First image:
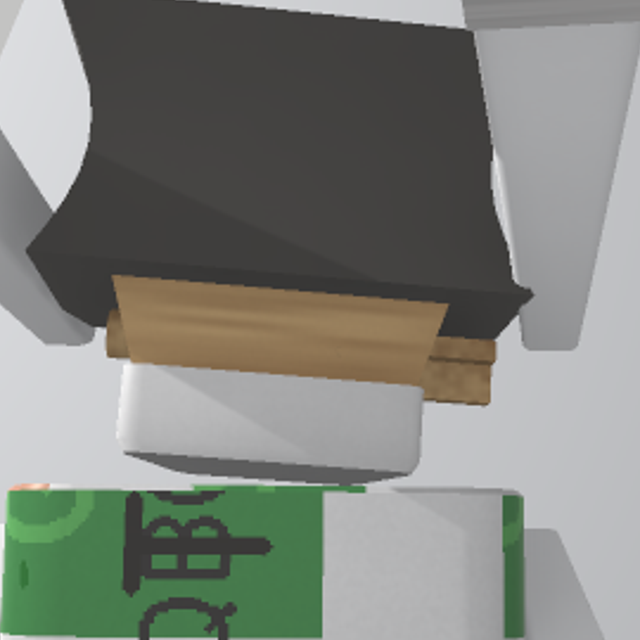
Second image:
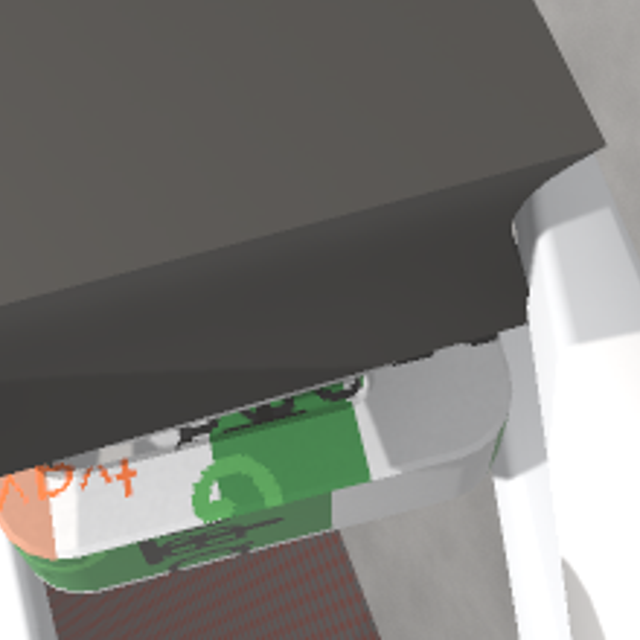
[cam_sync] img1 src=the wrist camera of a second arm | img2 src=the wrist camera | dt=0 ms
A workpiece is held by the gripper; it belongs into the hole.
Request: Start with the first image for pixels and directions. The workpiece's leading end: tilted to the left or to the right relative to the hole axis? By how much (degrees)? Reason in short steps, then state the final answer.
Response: Leading end at (267,471)
30 mm back along its center line: (287,227)
If it were straight, that would be at (272,222)
The difference has a component of 15.1 px to the right
At about 8.28 px/mm, that's 15.1 / 8.28 = 1.8 mm
Its tail end leans asin(1.8 / 30) = 3° that way, so its leading end points to the left
So: Left, 3°
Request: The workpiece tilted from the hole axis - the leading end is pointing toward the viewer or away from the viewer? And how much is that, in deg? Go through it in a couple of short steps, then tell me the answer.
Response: Leading end at (267,471)
30 mm back along its center line: (287,227)
If it were straight, that would be at (272,222)
The difference has a component of 3.6 px away from the viewer
At about 2.32 px/mm, that's 3.6 / 2.32 = 1.6 mm
Its tail end leans asin(1.6 / 30) = 3° that way, so its leading end points toward the viewer
So: Toward, 3°
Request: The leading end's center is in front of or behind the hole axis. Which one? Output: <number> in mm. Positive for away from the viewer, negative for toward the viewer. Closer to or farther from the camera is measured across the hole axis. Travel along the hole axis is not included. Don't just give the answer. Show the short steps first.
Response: The first image: leading end at (267,471), hole at (230,493)
The second image: leading end at (230,331), hole at (192,347)
Let g be the gap along the axis, d the offset away from the first image's camera, and s the offset to the right in the first image
s ≈ 4.2 mm
In the first image it looks 2.6 mm out along the axis: 1.0 g - 0.05 d = 2.6
In the second image it looks 0.5 mm out along the axis: 0.36 g + 0.93 d + 0.01 s = 0.5
Solving: g = 2.6 mm, d = -0.5 mm
So: -0.5
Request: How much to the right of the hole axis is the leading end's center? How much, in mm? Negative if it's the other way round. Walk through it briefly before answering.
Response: Leading end at (267,471), hole at (230,493)
Gap along the axis ≈ 2.6 mm
Pushed straight in, it lands at (267,493)
Its miss has a component of 36.2 px to the right
Scale that way ≈ 8.6 px/mm
Offset = 36.2 / 8.6 = 4.2 mm
So: 4.2
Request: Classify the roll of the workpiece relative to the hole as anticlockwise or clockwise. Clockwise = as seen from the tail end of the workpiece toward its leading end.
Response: Anticlockwise
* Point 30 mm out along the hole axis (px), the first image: (236,243)
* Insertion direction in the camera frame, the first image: [-0.01, 0.99, -0.13]
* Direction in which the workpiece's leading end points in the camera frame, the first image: [-0.07, 0.98, -0.18]
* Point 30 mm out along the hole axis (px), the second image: (163,228)
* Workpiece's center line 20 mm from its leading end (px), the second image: (225,241)
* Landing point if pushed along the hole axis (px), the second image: (231,340)
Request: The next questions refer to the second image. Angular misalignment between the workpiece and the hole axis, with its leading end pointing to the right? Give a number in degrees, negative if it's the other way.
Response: -3
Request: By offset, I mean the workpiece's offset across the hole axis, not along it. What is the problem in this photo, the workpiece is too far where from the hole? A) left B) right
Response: B
